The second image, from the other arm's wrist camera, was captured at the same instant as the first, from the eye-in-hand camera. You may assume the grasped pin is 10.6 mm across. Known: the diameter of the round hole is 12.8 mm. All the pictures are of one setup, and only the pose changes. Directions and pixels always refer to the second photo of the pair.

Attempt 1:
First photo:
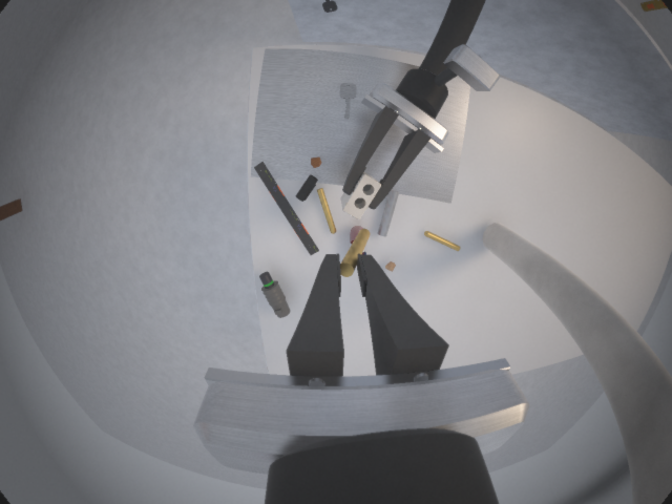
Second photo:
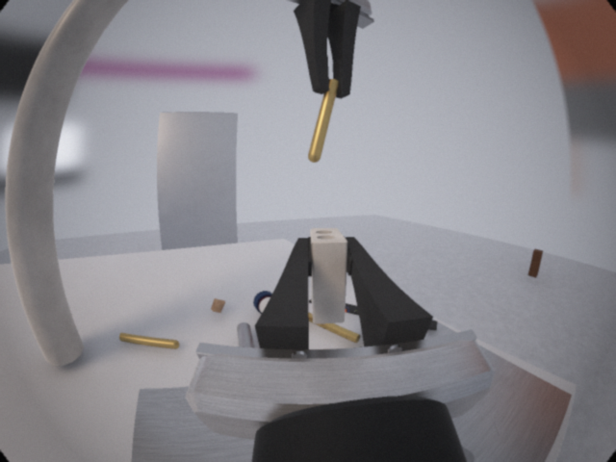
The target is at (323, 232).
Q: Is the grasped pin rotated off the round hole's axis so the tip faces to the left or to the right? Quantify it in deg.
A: 14.1° left

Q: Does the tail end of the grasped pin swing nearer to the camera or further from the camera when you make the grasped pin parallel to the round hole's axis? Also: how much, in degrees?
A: 8.6° nearer
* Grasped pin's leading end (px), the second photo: (312, 162)

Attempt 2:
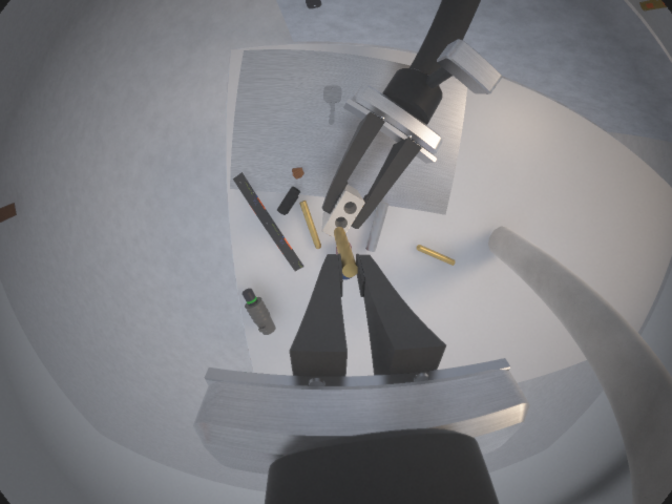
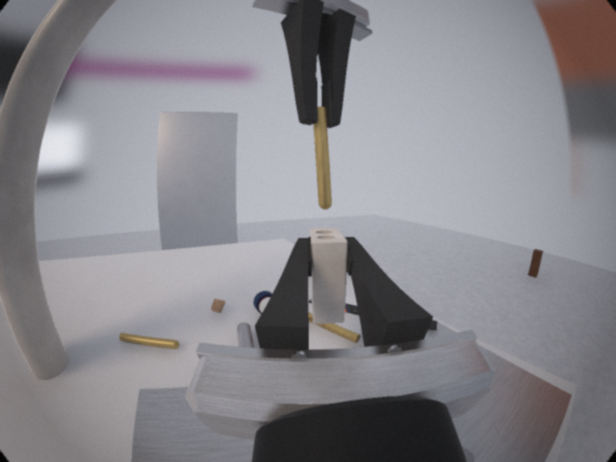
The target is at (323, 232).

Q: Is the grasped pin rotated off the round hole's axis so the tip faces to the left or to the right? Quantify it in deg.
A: 2.7° right

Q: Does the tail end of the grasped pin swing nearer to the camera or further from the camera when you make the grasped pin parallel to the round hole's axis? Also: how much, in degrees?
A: 1.7° further
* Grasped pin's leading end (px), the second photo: (325, 209)

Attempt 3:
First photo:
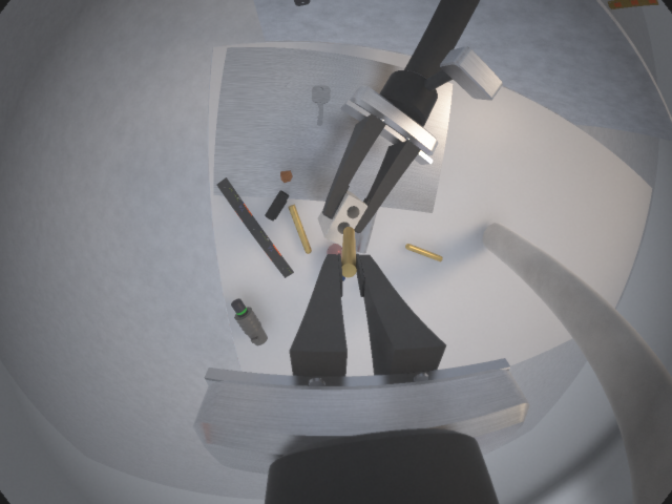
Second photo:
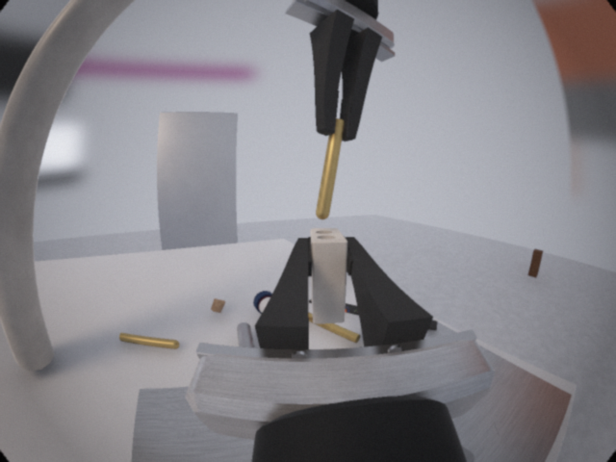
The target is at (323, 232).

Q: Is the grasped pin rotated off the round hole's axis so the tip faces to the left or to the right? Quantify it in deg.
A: 10.4° left

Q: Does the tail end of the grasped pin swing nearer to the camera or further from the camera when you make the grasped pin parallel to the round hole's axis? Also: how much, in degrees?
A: 7.4° nearer
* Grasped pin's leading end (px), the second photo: (321, 219)

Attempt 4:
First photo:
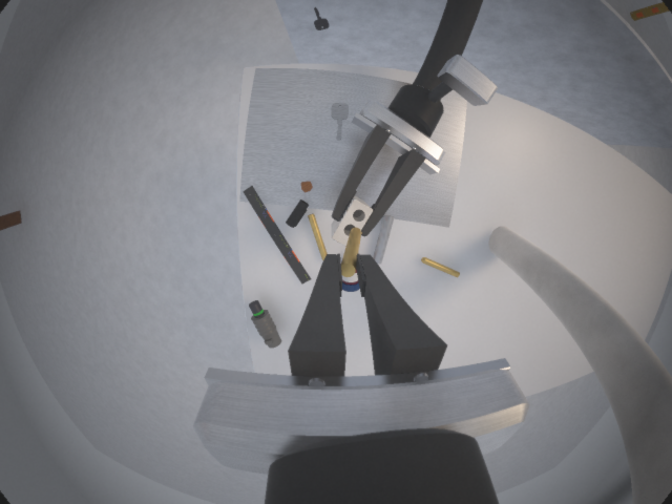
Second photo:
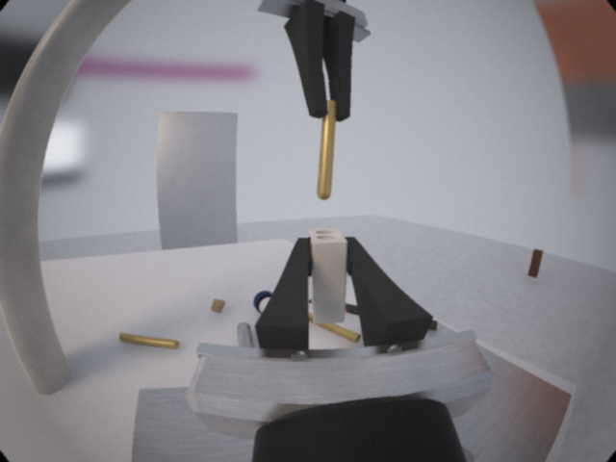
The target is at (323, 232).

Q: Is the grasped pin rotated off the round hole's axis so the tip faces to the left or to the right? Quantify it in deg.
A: 4.9° left

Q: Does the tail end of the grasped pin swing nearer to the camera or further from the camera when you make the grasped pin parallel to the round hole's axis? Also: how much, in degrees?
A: 9.9° nearer
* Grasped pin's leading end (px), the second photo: (323, 200)

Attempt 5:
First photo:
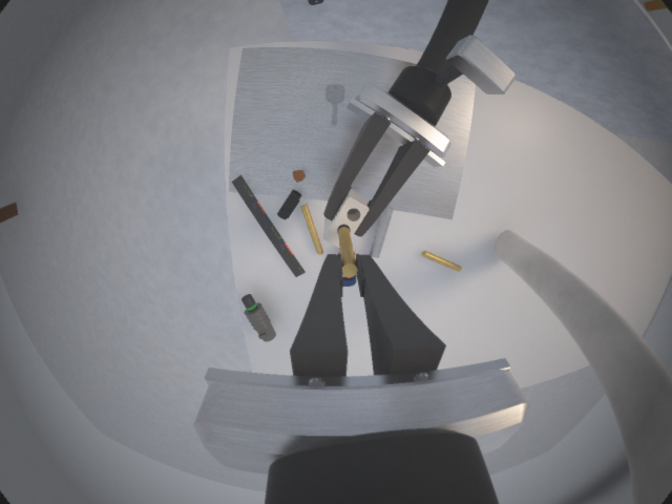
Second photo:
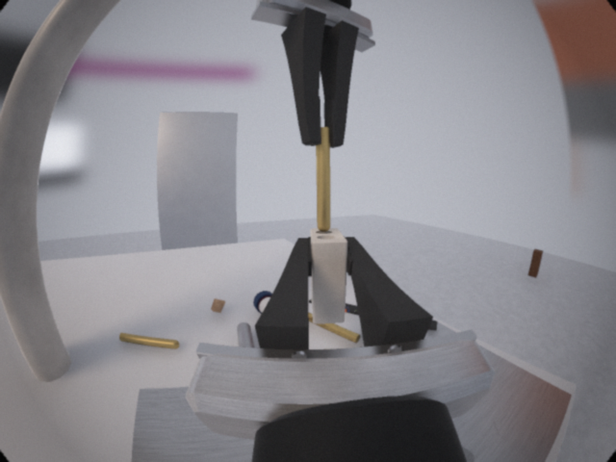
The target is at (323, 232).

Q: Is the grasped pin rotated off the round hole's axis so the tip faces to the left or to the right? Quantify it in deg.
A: 0.0°

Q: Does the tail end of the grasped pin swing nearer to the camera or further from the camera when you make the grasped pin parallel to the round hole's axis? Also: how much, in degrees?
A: 0.0°
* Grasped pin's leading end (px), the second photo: (323, 231)
